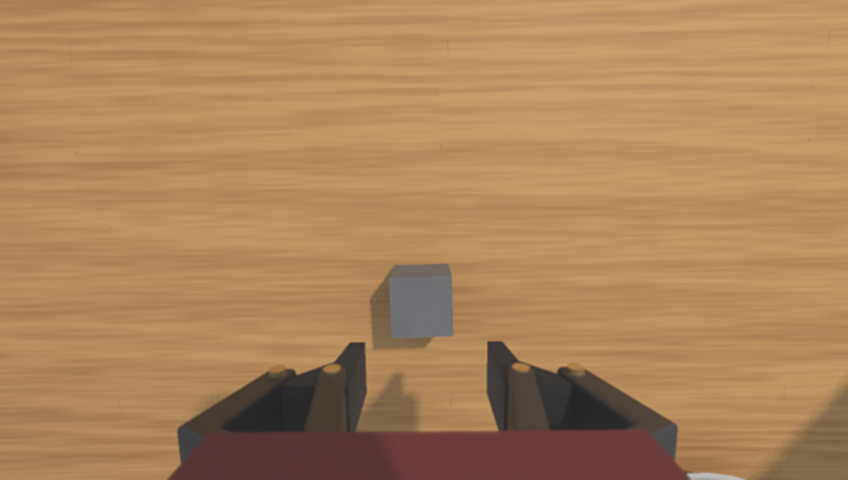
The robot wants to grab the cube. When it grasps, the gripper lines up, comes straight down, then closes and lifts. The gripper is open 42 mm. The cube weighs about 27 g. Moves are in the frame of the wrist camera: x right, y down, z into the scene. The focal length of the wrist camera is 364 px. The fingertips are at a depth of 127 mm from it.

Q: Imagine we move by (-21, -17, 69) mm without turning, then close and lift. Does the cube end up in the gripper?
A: No.

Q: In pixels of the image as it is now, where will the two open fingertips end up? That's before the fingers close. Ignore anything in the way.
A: (347, 291) and (425, 290)

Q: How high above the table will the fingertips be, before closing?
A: 17 mm
